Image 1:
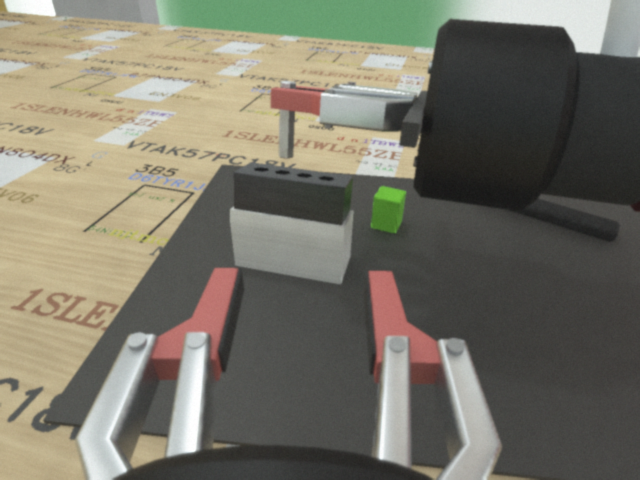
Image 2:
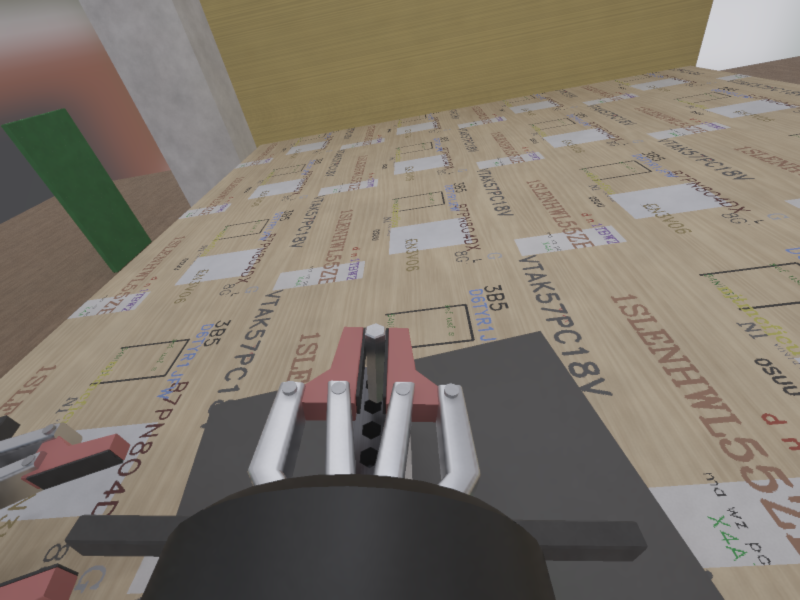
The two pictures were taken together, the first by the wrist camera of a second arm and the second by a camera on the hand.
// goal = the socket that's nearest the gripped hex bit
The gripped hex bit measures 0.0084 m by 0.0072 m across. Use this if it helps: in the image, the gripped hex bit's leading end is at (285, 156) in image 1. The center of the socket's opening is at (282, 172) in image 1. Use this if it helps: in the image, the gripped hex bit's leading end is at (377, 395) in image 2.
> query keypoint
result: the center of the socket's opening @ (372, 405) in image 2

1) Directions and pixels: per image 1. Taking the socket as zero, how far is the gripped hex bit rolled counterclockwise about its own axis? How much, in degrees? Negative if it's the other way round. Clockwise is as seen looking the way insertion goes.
-1
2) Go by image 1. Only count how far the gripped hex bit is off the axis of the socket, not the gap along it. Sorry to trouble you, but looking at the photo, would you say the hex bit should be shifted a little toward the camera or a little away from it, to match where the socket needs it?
toward
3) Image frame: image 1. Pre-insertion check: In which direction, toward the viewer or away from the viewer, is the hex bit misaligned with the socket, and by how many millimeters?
Away from the viewer, 1.8 mm
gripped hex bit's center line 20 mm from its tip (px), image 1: (287, 118)
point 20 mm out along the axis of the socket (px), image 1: (283, 134)
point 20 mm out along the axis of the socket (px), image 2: (371, 375)
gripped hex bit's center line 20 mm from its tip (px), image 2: (376, 363)
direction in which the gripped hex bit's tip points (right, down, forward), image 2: [-0.02, 0.79, 0.61]
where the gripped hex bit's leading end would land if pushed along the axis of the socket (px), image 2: (377, 407)
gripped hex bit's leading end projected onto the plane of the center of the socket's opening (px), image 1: (285, 171)
